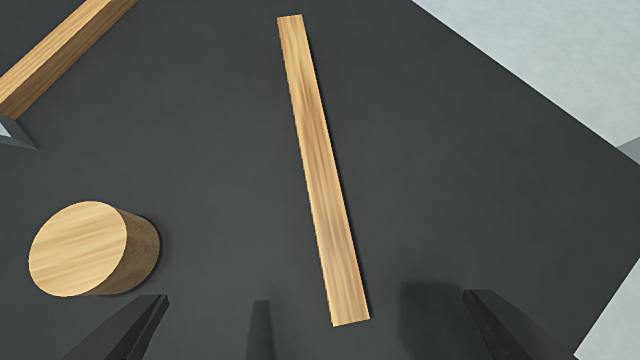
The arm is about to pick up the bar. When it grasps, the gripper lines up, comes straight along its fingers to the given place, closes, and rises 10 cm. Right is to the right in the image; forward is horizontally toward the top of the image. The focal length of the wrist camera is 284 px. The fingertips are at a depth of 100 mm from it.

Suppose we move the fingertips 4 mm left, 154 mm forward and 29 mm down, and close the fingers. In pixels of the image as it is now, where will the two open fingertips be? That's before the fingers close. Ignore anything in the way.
(230, 31) and (393, 30)

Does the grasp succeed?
No.
